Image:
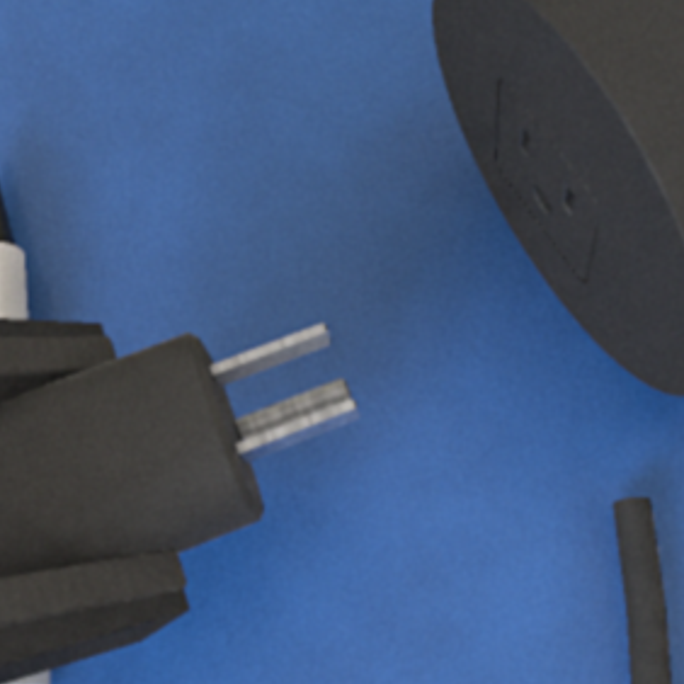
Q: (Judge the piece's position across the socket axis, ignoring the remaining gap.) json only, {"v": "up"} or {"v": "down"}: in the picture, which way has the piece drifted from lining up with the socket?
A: {"v": "down"}
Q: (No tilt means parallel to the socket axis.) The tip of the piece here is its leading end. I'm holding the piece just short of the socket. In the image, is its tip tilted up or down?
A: Down
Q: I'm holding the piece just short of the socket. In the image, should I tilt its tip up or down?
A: Up
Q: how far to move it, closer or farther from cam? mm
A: farther, 3.8 mm
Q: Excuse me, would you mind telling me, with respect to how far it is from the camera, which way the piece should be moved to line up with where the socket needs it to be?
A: Farther from the camera
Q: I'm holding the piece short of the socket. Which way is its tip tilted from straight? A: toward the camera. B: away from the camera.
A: A
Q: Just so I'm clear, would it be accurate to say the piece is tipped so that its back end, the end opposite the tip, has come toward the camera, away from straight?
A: No
